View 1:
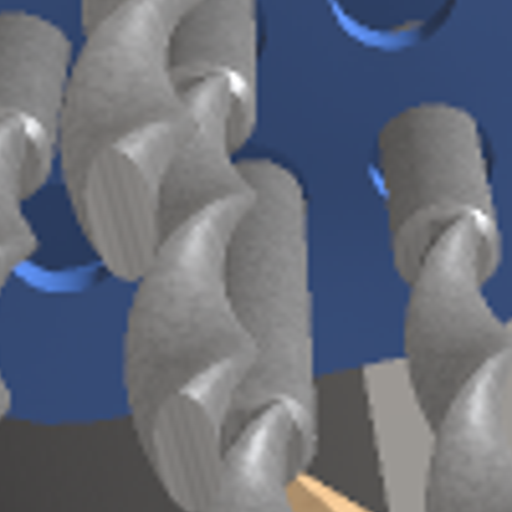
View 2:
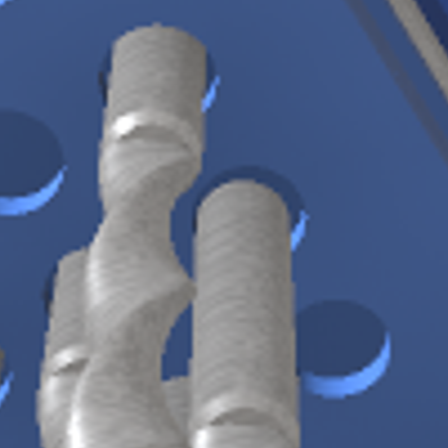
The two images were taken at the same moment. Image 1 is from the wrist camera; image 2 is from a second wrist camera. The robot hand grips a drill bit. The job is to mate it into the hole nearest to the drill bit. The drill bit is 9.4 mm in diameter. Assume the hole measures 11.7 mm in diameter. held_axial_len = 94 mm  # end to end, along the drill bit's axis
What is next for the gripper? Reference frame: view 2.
It's lined up and straight, so guide it straight in.
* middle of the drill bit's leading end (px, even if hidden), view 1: (253, 200)
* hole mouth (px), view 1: (247, 199)
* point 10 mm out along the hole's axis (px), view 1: (247, 250)
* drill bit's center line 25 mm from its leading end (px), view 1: (255, 336)
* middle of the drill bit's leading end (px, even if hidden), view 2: (242, 218)
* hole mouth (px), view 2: (248, 217)
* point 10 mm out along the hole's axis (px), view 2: (249, 264)
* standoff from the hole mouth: 1.0 mm
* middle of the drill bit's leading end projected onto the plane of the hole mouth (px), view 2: (242, 213)
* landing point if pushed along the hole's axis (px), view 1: (253, 195)
